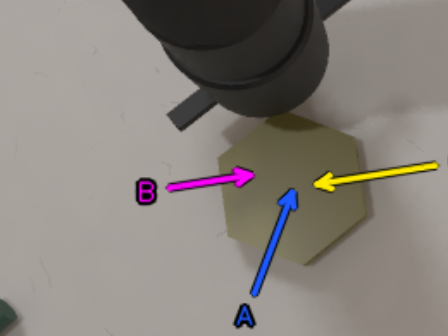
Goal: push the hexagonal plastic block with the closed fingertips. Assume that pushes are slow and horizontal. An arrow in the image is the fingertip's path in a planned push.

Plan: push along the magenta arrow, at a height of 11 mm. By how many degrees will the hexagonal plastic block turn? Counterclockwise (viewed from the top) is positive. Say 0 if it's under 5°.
-12

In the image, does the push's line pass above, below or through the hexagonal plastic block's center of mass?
Above it

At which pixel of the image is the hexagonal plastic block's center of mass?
(293, 187)
